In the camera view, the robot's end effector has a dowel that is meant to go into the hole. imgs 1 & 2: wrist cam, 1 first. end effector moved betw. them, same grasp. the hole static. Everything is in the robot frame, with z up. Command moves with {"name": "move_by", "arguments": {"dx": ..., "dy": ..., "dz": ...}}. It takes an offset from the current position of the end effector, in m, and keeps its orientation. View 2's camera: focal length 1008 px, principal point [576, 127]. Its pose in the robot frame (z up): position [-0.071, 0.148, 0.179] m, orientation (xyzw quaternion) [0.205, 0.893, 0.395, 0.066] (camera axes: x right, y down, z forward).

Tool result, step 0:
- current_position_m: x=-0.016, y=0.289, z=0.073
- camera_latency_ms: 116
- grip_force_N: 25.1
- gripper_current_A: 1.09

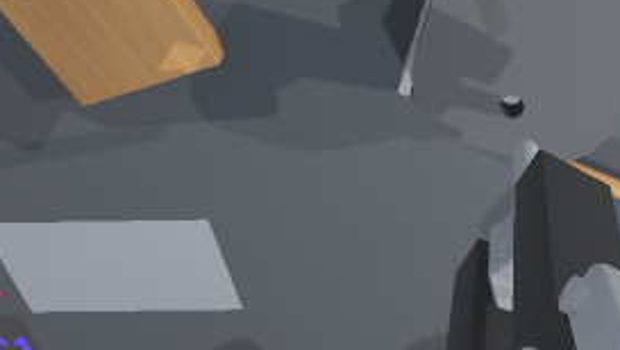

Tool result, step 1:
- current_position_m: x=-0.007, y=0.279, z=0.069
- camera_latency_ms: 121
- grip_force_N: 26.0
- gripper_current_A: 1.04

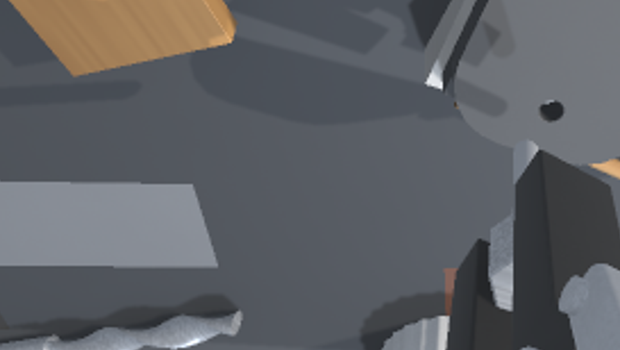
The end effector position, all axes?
x=-0.007, y=0.279, z=0.069
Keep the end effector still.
{"name": "move_by", "arguments": {"dx": 0.000, "dy": 0.000, "dz": 0.000}}
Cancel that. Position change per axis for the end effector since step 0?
x=0.009, y=-0.010, z=-0.004
